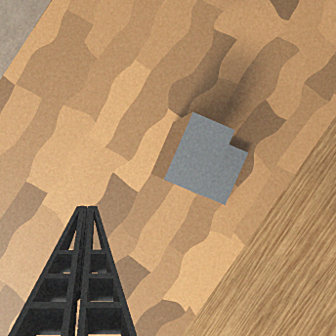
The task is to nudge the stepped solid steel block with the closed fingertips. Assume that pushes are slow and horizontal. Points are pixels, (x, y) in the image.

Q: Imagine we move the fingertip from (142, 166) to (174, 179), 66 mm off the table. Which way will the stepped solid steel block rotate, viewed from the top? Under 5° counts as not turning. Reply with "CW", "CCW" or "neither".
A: CCW
